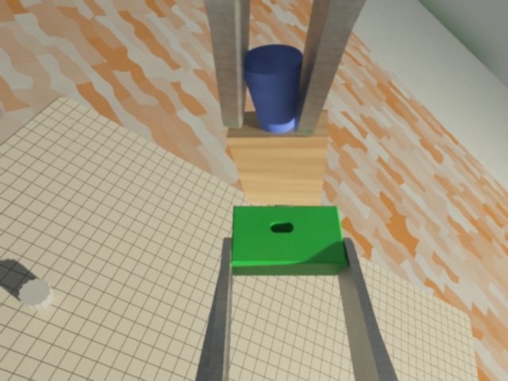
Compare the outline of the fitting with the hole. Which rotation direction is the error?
Clockwise
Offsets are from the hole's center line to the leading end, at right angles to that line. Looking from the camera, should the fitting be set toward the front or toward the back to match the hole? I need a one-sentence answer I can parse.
It should be set toward the front.
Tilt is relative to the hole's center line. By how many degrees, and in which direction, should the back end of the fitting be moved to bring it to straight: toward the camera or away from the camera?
2.2°, away from the camera
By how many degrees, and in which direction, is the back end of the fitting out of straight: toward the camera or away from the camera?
2.2°, toward the camera
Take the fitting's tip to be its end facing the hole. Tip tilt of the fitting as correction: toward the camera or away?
As correction, the tip should be tilted 2.2° toward the camera.
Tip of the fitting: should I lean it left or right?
Left.
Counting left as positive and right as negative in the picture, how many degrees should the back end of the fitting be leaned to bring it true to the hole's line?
-7.5°
